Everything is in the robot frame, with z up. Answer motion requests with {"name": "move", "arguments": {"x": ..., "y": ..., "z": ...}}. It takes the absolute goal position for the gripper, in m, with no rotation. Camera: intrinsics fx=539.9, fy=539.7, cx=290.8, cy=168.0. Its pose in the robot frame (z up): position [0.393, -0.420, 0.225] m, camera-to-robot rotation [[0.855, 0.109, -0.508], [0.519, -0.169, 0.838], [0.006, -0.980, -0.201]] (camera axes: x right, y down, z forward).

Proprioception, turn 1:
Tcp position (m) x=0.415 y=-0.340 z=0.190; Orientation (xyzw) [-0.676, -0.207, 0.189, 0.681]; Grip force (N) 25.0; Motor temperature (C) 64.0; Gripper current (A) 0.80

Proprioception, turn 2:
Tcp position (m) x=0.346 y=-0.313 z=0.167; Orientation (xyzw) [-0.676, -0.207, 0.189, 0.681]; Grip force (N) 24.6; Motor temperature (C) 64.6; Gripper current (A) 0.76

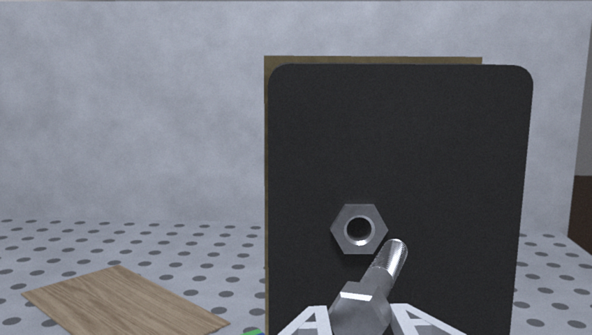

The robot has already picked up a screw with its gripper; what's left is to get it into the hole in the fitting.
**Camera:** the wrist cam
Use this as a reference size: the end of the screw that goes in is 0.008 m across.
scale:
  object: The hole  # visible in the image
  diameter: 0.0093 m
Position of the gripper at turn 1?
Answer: x=0.415 y=-0.340 z=0.190
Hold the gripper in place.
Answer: {"name": "move", "arguments": {"x": 0.346, "y": -0.313, "z": 0.167}}
